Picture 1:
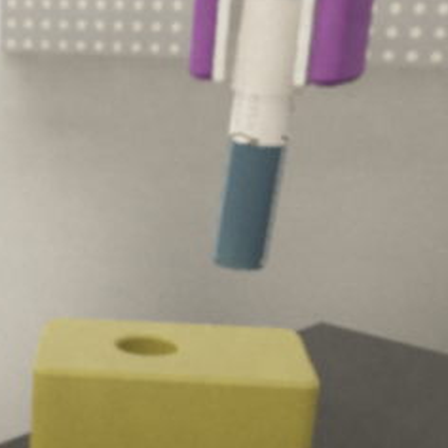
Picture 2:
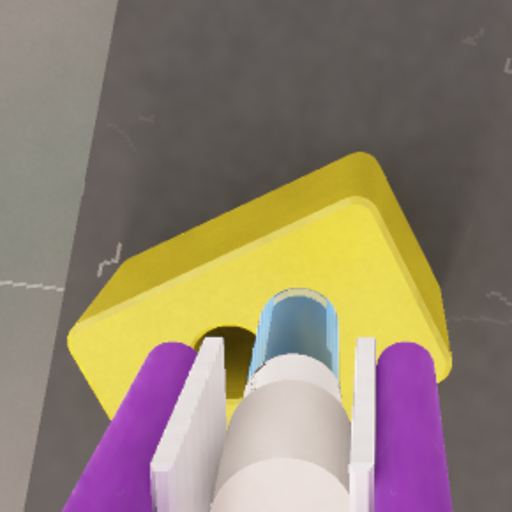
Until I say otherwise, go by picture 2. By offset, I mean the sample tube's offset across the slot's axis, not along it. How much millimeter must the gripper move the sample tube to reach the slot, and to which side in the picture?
6.9 mm to the left

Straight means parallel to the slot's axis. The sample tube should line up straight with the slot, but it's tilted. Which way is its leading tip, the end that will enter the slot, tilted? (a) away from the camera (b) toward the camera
a

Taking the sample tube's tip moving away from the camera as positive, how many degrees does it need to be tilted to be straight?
-2°

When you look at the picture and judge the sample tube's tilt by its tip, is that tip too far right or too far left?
The tip is too far left.

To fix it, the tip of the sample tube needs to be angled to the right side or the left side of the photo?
It needs to be angled to the right side.

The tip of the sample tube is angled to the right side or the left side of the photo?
It is angled to the left side.

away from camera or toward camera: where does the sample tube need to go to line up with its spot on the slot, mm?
away from camera, 14.0 mm

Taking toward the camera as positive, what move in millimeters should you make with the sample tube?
-14.0 mm
